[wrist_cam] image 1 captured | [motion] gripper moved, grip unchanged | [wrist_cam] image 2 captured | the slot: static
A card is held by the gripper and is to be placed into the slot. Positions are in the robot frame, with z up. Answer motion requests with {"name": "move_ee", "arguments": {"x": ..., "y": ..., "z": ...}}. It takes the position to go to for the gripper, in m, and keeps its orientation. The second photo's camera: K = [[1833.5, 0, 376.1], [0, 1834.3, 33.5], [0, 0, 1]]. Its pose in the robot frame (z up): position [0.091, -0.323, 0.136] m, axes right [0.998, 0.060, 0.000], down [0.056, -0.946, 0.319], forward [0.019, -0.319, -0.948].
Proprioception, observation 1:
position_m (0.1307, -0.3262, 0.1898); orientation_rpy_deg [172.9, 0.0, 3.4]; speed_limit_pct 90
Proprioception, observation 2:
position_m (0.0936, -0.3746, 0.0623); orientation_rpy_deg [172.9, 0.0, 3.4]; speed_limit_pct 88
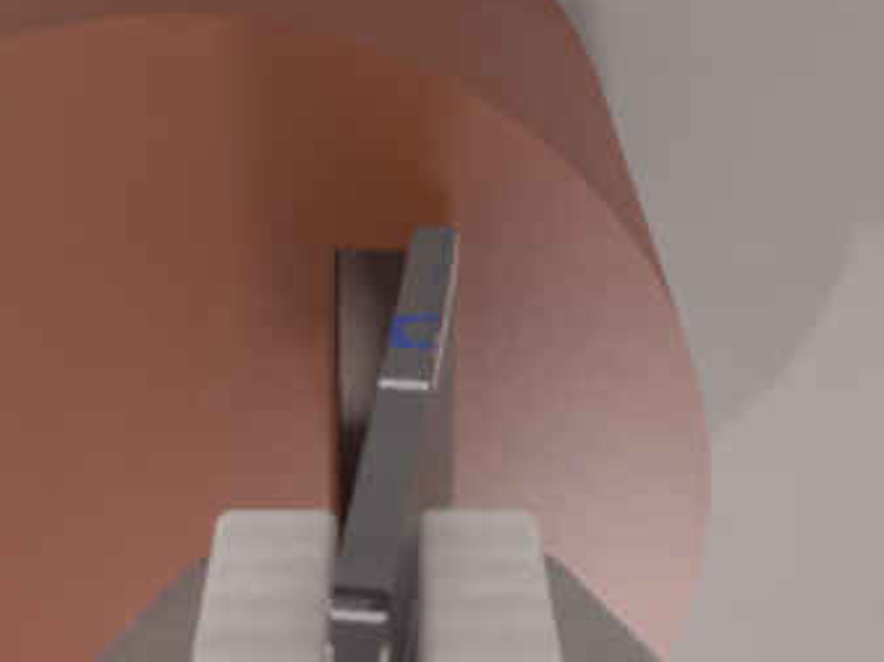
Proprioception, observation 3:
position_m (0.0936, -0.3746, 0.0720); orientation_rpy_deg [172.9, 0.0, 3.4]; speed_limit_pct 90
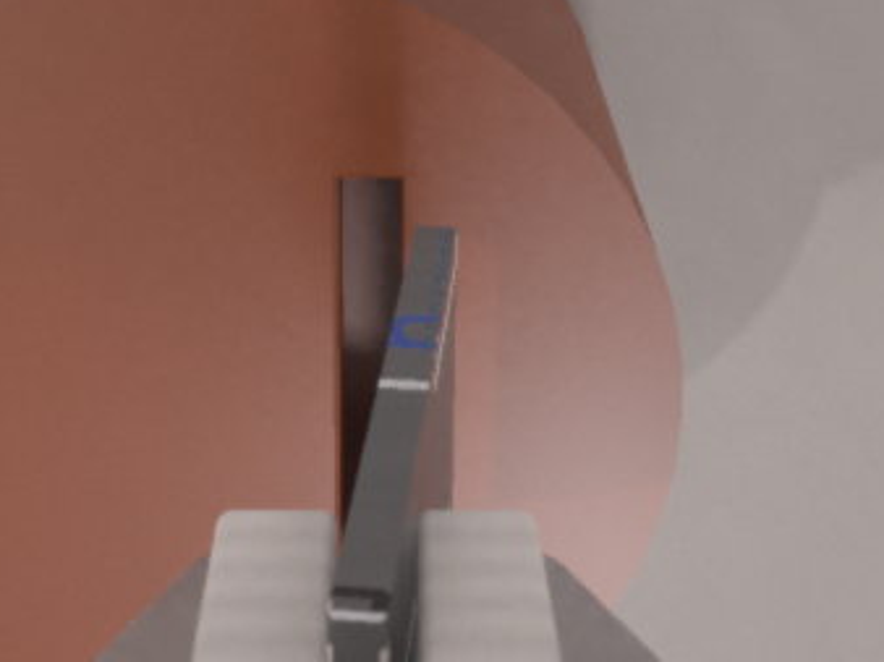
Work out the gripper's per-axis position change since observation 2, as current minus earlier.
(0.0000, 0.0000, 0.0097)

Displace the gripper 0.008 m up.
{"name": "move_ee", "arguments": {"x": 0.0936, "y": -0.3746, "z": 0.0800}}
